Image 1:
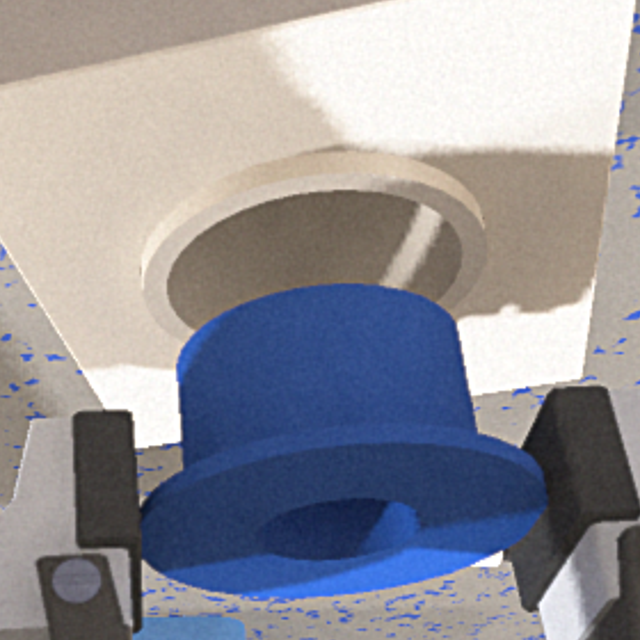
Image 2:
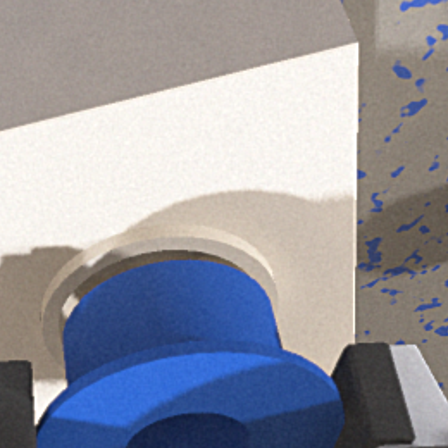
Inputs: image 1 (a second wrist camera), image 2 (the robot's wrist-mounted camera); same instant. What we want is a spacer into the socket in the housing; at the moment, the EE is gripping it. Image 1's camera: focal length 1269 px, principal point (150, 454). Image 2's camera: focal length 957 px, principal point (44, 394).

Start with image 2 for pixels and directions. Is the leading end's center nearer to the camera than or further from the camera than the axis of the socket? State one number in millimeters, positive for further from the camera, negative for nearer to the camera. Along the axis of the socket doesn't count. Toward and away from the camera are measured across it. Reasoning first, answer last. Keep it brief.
Image 2: leading end at (167, 332), socket at (159, 321)
Image 1: leading end at (316, 361), socket at (313, 279)
Let g be the gap along the axis, d the offset away from image 2's camera, and s the offset to the right in image 2
s ≈ 0.9 mm
In image 2 it looks 1.9 mm out along the axis: 0.77 g + 0.63 d = 1.9
In image 1 it looks 9.4 mm out along the axis: 0.85 g - 0.53 d + 0.01 s = 9.4
Solving: g = 7.3 mm, d = -6.0 mm
Answer: -6.0
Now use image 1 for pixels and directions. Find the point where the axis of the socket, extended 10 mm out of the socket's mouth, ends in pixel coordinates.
(323, 356)
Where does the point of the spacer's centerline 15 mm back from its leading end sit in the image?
(331, 479)
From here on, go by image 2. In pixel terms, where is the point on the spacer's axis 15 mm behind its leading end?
(181, 412)
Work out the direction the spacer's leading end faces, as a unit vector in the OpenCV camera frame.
[-0.06, -0.81, 0.58]
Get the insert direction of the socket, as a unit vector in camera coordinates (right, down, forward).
[-0.06, -0.81, 0.59]
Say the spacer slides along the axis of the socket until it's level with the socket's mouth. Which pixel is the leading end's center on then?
(161, 297)
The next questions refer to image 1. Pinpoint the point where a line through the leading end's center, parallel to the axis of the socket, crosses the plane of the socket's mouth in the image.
(309, 306)
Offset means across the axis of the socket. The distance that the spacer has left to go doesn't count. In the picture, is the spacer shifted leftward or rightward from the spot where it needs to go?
It's shifted leftward.
